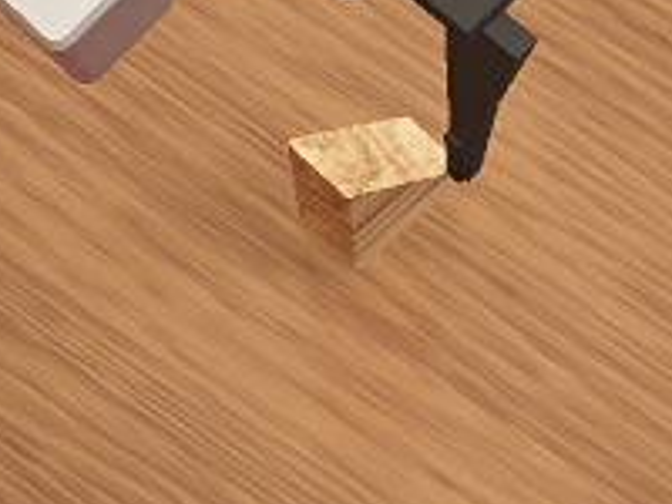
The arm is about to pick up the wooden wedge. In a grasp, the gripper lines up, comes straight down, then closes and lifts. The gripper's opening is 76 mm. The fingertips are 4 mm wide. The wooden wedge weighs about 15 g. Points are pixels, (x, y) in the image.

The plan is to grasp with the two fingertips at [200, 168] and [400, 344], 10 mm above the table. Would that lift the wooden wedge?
No.
